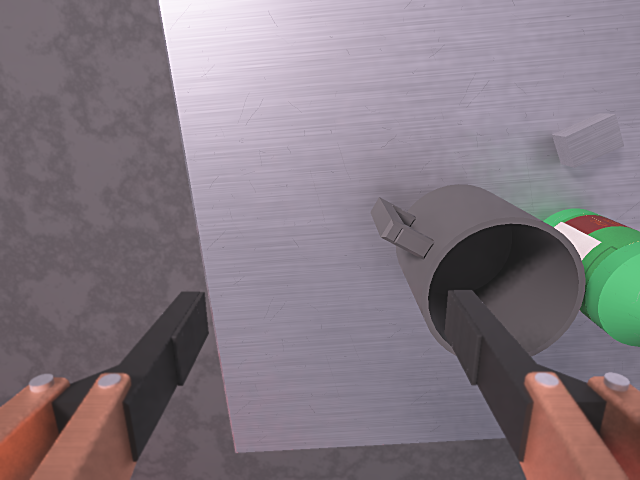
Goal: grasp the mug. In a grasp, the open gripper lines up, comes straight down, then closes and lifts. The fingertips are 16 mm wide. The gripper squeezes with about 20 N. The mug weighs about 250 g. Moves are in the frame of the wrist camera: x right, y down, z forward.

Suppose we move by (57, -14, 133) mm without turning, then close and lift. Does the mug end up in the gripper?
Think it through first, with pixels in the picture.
Open fingertips: (347, 257) and (473, 256)
Their height above the table: 40 mm
Way in: clear.
The fingers overlap it by 50 mm from their tips.
Width at the pads: 4 mm
Once gripped, the pads press on it head-on.
Weight: about 250 g
Center of mass: (464, 256), 36 mm horizontally from the middle of where it's gripped
The pads can hold that.
Answer: Yes
